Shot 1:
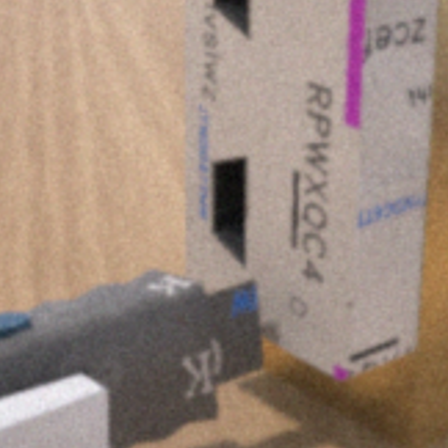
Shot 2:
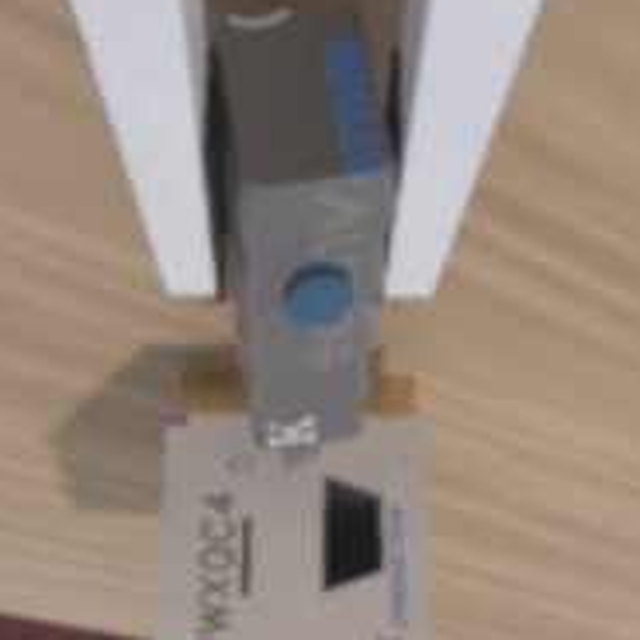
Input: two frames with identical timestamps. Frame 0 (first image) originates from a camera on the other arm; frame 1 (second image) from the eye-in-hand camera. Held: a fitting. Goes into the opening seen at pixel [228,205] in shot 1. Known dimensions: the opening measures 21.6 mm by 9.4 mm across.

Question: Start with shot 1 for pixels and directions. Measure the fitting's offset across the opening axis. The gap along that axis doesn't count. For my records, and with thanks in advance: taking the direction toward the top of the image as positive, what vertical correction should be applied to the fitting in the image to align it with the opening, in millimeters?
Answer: +22.8 mm
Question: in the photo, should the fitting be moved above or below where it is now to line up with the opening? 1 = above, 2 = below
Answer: 1
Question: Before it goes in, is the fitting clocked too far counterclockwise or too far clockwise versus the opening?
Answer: counterclockwise
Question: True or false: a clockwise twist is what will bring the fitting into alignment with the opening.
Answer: True
